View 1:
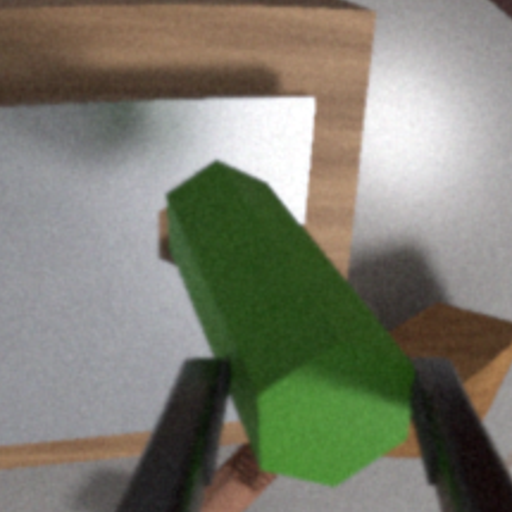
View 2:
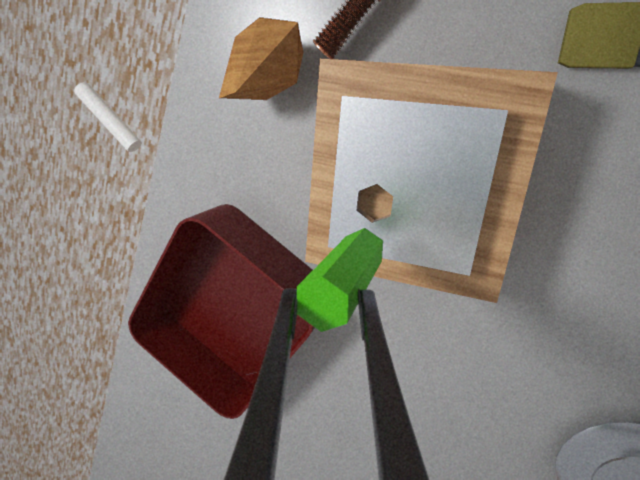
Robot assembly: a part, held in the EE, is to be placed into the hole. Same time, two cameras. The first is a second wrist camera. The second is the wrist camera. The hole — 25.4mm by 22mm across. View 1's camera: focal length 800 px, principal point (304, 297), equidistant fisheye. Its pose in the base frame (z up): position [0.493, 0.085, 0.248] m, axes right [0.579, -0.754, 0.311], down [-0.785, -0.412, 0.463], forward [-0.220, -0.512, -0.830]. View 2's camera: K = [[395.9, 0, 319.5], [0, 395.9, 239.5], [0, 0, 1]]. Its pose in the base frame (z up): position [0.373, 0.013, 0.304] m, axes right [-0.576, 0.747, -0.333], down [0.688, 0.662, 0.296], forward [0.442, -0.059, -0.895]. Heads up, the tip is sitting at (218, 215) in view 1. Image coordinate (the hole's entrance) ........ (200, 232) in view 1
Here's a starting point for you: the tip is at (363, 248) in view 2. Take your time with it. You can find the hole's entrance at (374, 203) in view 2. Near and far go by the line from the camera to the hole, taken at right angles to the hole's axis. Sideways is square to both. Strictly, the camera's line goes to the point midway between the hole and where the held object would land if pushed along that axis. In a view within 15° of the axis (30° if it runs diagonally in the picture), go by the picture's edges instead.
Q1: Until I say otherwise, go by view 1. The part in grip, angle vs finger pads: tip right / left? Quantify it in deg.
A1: Left, 18°

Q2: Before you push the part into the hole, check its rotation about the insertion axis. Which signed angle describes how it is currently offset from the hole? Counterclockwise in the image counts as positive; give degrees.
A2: +4°

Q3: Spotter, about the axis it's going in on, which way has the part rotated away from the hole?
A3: Counterclockwise

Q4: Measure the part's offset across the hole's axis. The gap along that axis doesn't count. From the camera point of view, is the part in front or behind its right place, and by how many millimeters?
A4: In front, 17.7 mm

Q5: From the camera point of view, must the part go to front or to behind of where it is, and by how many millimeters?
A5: To behind, 17.7 mm
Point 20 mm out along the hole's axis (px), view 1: (217, 266)
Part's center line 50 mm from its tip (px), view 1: (289, 337)
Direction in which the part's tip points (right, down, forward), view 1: [-0.31, -0.46, 0.83]
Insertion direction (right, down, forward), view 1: [-0.31, -0.46, 0.83]
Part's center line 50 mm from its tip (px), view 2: (337, 283)
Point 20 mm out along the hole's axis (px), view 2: (367, 211)
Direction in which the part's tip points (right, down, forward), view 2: [0.33, -0.30, 0.90]
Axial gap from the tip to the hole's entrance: 32.9 mm
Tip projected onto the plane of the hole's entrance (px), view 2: (375, 232)
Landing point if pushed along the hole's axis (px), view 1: (189, 164)

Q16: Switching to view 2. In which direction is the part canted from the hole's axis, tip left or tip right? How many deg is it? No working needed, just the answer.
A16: 0°
